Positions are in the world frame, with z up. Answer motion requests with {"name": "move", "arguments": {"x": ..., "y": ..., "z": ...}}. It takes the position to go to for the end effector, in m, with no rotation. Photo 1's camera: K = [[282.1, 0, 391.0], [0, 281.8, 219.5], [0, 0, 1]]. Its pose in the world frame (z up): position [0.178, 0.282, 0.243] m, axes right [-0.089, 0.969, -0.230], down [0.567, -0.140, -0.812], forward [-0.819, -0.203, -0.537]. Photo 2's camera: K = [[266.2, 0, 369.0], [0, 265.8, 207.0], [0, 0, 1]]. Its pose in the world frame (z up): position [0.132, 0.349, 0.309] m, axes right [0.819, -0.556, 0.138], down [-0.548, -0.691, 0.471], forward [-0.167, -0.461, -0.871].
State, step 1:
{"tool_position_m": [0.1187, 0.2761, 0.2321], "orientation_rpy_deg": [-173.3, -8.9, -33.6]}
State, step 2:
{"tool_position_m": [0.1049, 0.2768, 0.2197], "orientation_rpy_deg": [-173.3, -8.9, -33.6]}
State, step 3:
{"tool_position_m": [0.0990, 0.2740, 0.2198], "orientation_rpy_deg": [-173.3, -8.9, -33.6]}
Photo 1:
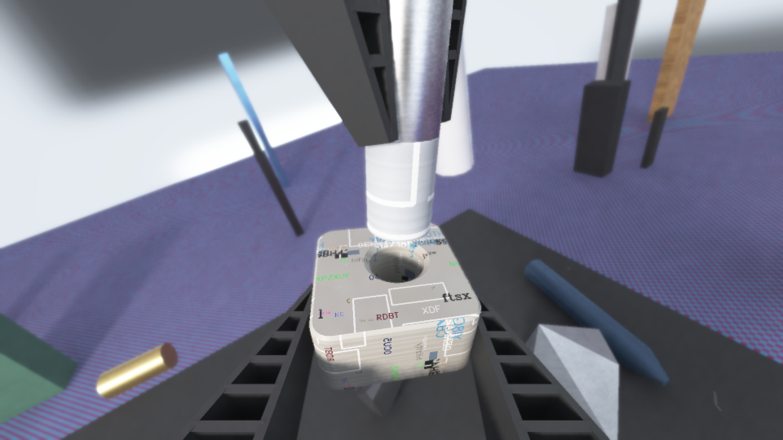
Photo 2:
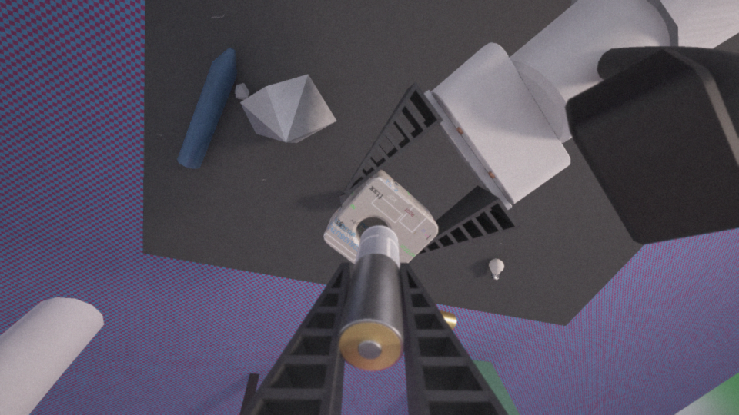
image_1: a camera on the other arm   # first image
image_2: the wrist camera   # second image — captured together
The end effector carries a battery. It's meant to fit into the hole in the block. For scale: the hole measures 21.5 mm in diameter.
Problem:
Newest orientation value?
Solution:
[-173.3, -8.9, -33.6]

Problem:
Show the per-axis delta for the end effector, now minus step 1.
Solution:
[-0.0197, -0.0021, -0.0123]

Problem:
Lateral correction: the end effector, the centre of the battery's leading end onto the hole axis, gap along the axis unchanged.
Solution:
{"name": "move", "arguments": {"x": 0.0936, "y": 0.2730, "z": 0.2198}}
